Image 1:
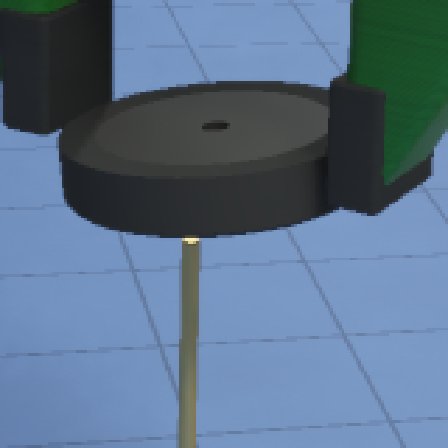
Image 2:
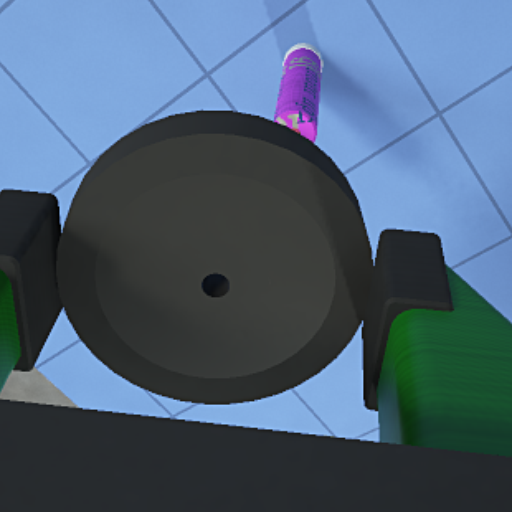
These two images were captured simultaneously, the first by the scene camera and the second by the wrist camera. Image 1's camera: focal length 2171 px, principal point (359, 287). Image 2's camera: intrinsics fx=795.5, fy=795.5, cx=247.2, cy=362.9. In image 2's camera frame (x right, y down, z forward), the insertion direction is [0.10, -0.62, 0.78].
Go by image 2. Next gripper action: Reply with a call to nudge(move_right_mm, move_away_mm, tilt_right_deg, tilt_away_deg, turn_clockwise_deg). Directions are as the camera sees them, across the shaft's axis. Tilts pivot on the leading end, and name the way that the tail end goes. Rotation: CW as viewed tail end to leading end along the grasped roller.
nudge(10.7, 7.1, -6, 1, 0)
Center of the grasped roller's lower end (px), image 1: (220, 184)
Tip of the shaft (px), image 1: (190, 239)
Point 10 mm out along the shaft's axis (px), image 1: (192, 183)
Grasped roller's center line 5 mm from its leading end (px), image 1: (217, 154)
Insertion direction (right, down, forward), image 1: [-0.05, 0.91, 0.41]
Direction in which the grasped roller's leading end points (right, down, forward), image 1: [0.05, 0.93, 0.37]
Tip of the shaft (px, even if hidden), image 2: (278, 257)
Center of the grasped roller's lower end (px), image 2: (216, 254)
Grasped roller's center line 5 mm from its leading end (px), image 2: (216, 270)
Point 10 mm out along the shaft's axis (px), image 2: (274, 286)
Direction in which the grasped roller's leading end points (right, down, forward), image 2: [-0.02, -0.62, 0.79]
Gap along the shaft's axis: 15 mm
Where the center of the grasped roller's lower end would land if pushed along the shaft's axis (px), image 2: (226, 212)
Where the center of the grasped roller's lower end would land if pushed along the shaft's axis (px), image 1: (218, 269)

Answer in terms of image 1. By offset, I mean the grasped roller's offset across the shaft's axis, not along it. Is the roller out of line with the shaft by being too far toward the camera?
Yes
